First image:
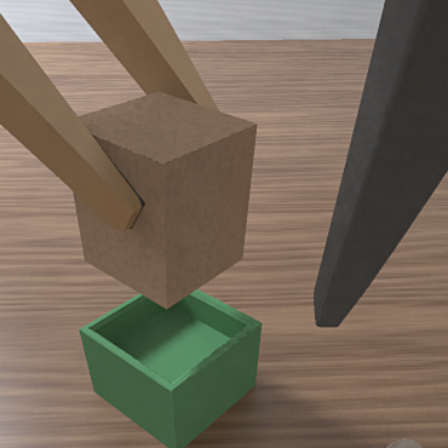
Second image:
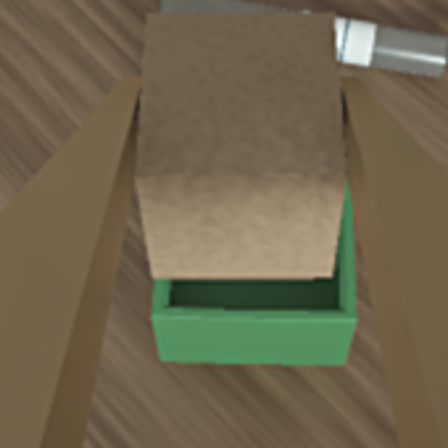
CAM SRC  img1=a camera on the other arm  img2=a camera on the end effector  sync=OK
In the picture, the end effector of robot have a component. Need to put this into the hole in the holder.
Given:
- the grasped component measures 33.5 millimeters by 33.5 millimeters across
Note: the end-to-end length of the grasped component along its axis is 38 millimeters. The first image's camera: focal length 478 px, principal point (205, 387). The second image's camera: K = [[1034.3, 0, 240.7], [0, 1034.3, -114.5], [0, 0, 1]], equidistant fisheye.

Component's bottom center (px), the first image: (164, 260)
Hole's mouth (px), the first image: (171, 325)
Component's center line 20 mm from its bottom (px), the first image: (162, 195)
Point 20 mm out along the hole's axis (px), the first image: (167, 271)
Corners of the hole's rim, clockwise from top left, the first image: (93, 327), (170, 281), (248, 322), (171, 379)
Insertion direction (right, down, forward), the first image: [0.00, 0.69, 0.72]
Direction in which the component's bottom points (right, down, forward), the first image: [-0.04, 0.68, 0.74]
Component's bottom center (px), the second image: (242, 202)
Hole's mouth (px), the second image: (255, 229)
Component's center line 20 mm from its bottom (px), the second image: (241, 147)
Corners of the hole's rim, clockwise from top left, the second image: (177, 156), (336, 159), (340, 306), (168, 303)
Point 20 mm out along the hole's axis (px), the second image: (257, 186)
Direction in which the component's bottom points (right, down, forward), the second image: [0.01, 0.73, 0.68]
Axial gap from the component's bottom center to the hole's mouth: 21 mm
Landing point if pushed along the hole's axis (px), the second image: (241, 245)
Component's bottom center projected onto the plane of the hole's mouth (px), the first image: (168, 315)
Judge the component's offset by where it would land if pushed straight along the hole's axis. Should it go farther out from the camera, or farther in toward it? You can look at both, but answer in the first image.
Farther in toward the camera, 5 mm.
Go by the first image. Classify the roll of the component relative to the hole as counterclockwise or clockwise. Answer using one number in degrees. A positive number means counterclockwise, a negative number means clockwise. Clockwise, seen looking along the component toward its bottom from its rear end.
1
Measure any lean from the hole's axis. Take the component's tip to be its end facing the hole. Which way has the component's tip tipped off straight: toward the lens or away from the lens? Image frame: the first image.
Away from the lens, by 2°.
